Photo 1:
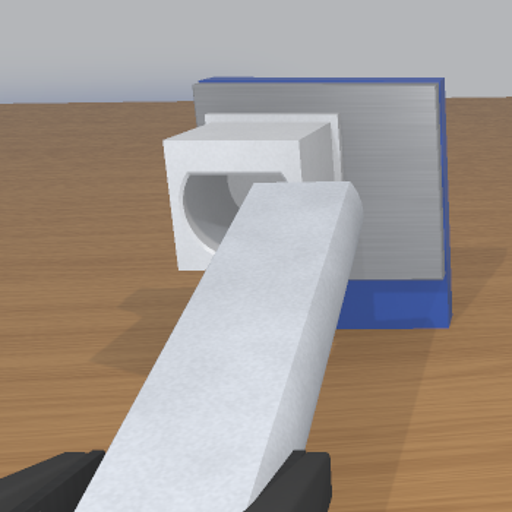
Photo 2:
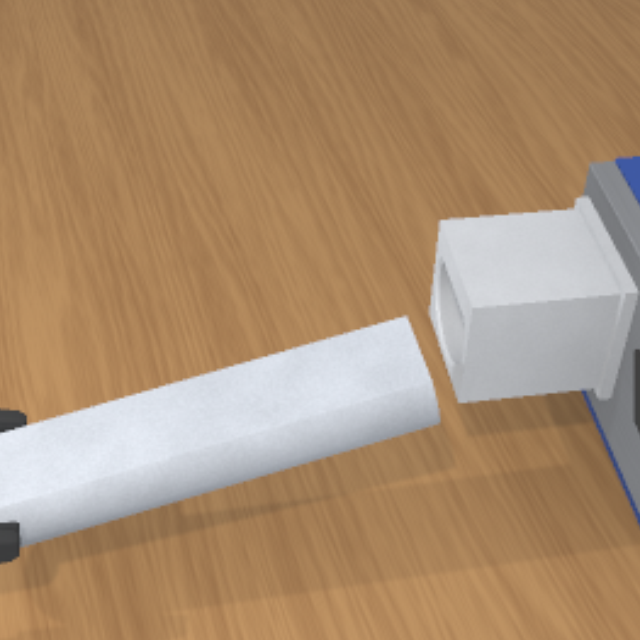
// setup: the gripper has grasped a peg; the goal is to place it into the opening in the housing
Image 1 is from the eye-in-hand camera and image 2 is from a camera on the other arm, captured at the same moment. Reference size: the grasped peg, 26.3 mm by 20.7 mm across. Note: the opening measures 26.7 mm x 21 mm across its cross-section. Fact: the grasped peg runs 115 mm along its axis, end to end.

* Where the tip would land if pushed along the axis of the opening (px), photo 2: [469, 364]

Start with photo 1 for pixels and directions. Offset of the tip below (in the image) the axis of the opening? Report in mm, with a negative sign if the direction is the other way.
-0.9

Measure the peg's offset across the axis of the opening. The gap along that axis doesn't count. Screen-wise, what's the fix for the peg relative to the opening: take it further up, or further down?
Take it further down on the screen.
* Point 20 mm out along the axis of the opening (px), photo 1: [210, 224]
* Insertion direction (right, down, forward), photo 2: [0.98, -0.08, 0.16]
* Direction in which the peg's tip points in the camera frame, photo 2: [0.96, -0.27, 0.07]
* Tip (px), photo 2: [422, 368]

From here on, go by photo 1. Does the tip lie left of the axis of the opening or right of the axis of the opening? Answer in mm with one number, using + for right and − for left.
19.2

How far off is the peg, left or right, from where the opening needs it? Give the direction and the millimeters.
19.2 mm right
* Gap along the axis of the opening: 11.1 mm
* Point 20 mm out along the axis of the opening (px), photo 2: [370, 318]
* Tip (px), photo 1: [305, 212]
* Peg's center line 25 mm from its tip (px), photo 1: [286, 260]
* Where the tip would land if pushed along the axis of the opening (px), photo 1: [316, 202]
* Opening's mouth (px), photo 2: [449, 311]

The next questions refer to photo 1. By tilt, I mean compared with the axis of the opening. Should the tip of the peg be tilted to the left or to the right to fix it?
The tip should be tilted to the right.

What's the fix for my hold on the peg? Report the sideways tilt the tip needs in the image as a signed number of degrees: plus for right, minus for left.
3°
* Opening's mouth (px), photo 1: [237, 206]
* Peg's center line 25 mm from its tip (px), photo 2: [320, 398]

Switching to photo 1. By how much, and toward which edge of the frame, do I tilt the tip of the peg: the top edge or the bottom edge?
12° toward the bottom edge
